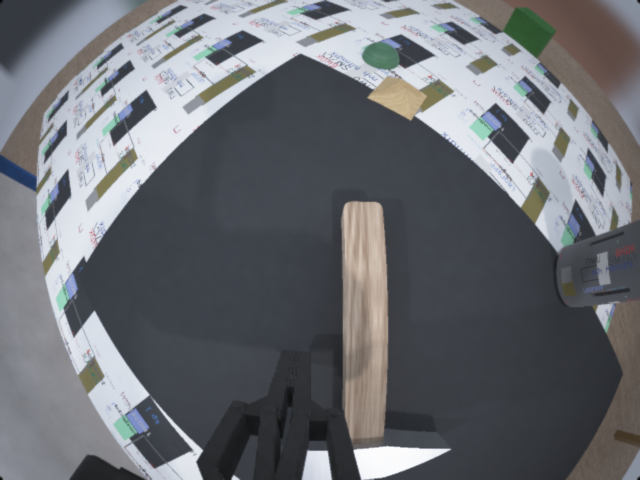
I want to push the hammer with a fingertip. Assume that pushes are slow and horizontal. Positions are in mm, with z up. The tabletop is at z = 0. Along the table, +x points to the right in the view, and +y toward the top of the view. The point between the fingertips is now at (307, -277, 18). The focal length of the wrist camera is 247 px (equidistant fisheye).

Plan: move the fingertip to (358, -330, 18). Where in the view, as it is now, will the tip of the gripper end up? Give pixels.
(375, 430)

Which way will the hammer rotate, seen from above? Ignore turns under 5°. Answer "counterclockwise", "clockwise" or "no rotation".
clockwise

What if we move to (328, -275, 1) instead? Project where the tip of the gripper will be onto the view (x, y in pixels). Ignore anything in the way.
(329, 352)

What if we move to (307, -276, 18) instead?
(296, 360)

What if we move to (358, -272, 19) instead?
(378, 352)

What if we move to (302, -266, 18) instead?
(289, 344)

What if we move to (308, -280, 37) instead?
(296, 375)
